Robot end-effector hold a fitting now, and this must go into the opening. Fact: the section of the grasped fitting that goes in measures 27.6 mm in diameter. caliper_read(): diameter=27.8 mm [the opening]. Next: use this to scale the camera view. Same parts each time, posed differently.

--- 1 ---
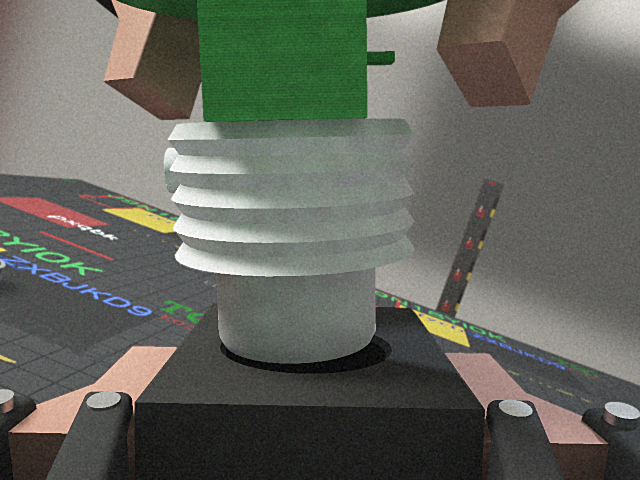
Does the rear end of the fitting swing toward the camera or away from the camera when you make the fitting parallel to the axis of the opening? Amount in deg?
away, 4°

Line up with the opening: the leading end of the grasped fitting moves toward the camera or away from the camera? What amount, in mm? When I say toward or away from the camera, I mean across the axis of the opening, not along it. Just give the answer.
toward, 1.9 mm

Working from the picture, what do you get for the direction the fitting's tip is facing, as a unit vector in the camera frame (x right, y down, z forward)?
[0.02, 0.98, 0.17]

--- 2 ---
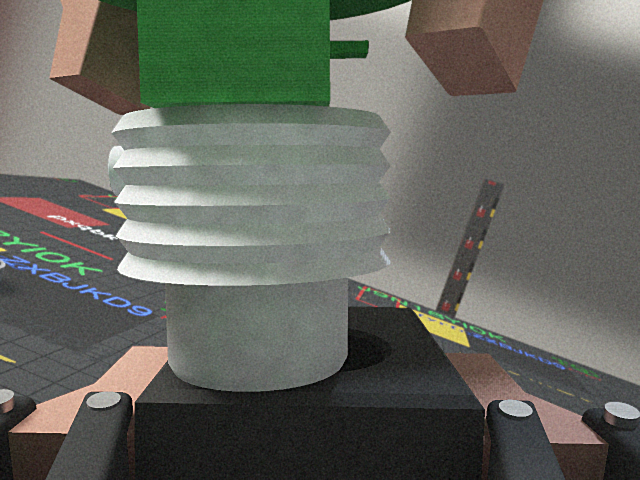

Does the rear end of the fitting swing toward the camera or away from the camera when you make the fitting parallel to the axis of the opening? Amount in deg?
0°

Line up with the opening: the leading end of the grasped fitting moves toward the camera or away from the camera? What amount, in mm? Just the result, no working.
away, 11.0 mm

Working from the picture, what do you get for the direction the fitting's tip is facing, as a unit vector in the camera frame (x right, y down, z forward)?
[0.01, 0.99, 0.10]

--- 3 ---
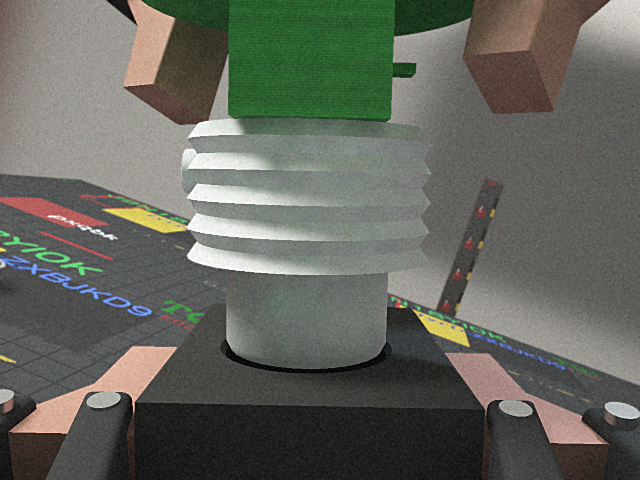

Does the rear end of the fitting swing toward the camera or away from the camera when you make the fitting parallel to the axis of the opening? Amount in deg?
0°

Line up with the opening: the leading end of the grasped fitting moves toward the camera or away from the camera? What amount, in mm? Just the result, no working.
0.0 mm

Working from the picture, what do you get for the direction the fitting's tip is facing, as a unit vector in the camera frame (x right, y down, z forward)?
[-0.02, 0.99, 0.10]

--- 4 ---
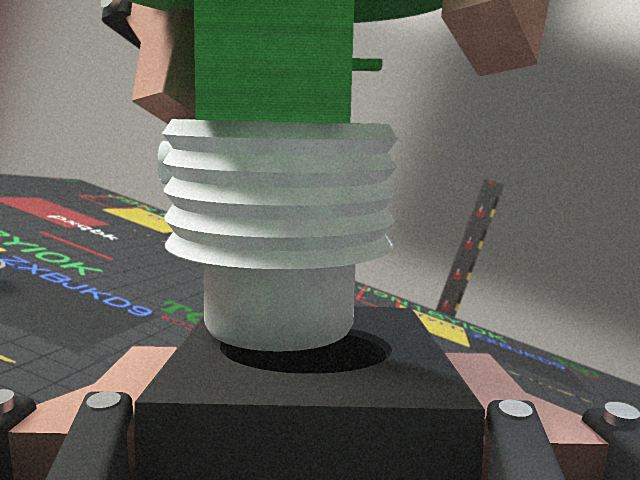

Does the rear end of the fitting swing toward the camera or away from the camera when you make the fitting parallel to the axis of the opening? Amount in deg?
away, 5°

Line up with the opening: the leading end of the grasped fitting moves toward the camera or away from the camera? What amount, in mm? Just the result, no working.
toward, 7.5 mm

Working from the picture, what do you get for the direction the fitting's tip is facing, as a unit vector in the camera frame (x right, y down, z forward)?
[-0.02, 0.98, 0.19]

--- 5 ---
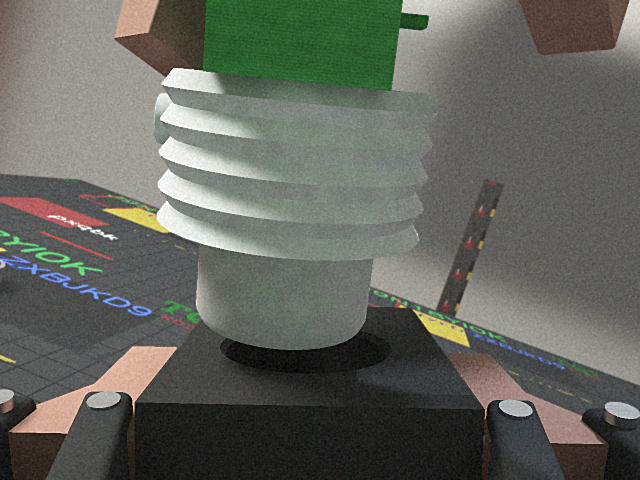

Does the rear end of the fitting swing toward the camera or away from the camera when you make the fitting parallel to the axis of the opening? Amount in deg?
away, 9°

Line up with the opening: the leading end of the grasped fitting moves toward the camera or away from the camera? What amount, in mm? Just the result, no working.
away, 5.6 mm

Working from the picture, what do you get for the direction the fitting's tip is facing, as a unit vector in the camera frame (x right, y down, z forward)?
[-0.10, 0.96, 0.25]

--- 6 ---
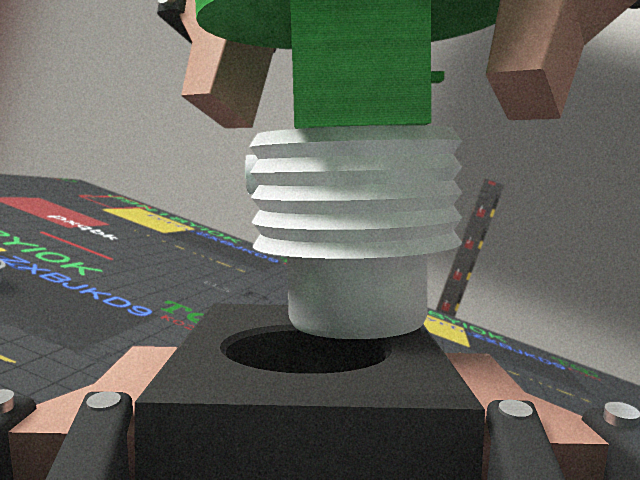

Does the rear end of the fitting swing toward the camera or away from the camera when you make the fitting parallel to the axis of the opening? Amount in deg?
away, 1°

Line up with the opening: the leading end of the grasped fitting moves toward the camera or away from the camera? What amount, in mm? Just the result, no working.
toward, 16.0 mm

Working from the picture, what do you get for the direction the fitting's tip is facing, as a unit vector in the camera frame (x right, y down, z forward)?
[0.03, 0.99, 0.12]

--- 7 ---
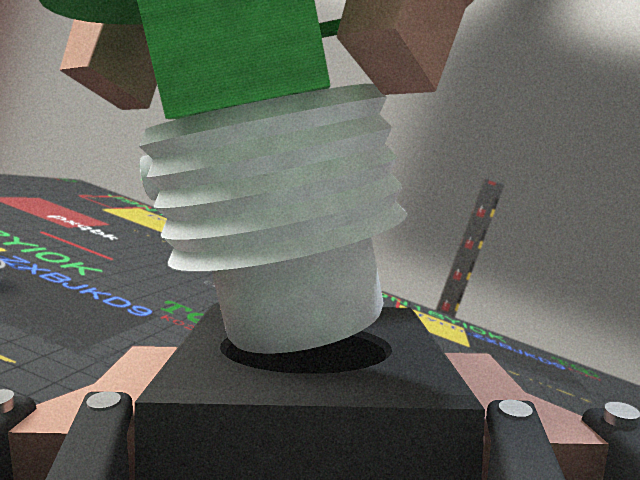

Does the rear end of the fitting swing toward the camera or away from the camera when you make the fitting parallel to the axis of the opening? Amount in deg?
away, 4°

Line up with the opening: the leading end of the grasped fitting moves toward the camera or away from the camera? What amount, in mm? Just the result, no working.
toward, 0.1 mm

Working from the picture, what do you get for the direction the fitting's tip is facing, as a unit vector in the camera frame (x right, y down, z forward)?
[0.19, 0.96, 0.18]

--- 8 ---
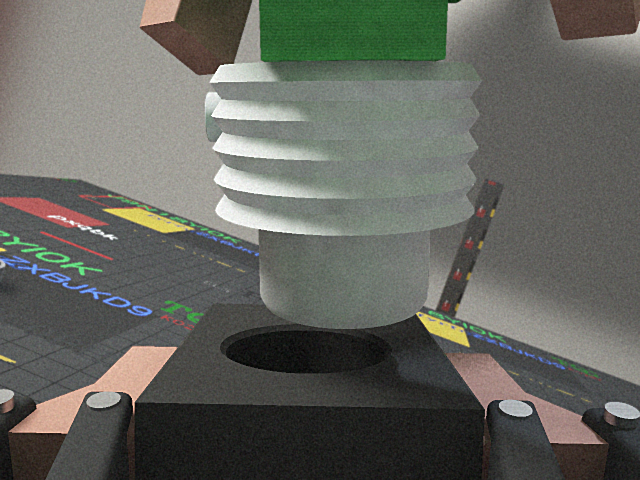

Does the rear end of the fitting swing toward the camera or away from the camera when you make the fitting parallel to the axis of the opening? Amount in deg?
away, 8°

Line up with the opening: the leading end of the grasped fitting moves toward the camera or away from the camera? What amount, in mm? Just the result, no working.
away, 3.9 mm

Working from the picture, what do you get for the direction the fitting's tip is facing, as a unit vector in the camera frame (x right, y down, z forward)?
[0.01, 0.97, 0.24]
